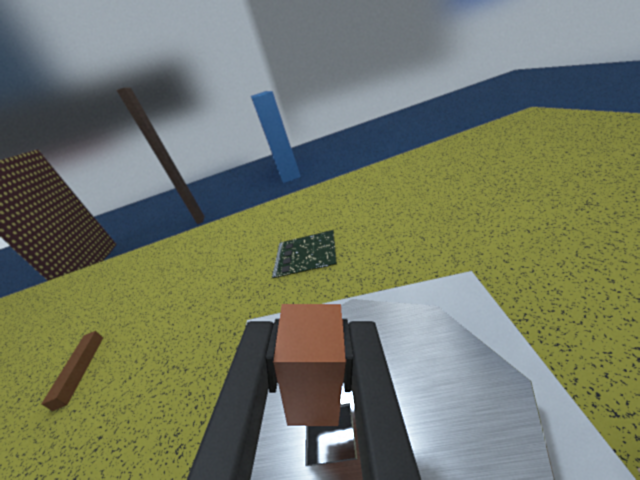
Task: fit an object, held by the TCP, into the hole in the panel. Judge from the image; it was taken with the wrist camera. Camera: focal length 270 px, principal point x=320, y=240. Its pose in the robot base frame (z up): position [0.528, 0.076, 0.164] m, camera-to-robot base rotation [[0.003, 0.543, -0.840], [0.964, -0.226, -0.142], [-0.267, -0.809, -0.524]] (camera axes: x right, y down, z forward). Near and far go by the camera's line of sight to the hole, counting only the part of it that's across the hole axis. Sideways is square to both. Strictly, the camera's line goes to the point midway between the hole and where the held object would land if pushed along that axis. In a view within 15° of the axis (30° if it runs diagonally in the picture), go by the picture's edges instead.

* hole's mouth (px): x=329, y=432
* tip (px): x=313, y=398
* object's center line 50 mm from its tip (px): x=310, y=334
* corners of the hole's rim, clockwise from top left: x=307, y=411, x=349, y=403, x=355, y=457, x=306, y=464
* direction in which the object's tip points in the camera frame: [0.00, 0.79, 0.62]
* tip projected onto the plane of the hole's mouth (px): x=324, y=418
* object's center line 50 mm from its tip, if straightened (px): x=272, y=325
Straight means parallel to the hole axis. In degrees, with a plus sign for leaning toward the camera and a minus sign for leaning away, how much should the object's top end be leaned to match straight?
-13°
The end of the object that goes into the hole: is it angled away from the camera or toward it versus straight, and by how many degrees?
Away from the camera, 13°
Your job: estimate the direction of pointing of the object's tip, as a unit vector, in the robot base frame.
[-0.09, -0.27, -0.96]
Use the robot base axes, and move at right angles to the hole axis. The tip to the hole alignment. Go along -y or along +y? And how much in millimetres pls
+y, 2 mm
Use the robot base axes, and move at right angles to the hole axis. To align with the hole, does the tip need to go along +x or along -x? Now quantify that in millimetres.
+x, 6 mm
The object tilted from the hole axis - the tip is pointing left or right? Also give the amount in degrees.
left, 11°
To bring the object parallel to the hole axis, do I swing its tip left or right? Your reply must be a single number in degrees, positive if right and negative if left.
11
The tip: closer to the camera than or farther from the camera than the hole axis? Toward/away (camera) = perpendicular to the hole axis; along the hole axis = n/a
farther
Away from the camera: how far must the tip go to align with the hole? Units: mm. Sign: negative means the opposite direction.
-6
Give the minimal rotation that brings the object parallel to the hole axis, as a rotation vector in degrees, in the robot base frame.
[15, -5, 0]
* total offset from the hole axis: 6 mm
